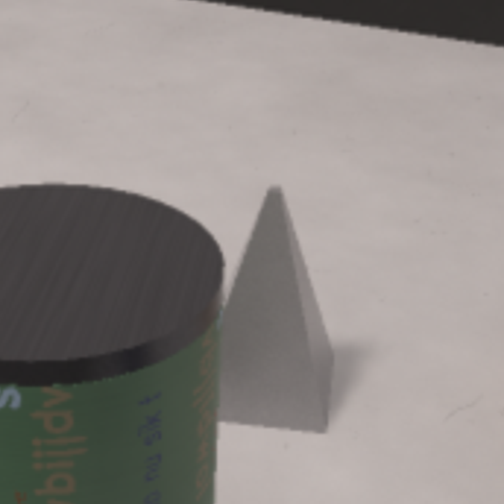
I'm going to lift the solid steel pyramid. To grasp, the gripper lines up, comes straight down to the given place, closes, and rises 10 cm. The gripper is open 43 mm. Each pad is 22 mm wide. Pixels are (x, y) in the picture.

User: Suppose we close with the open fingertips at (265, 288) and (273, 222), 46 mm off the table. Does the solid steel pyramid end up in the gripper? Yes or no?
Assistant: Yes
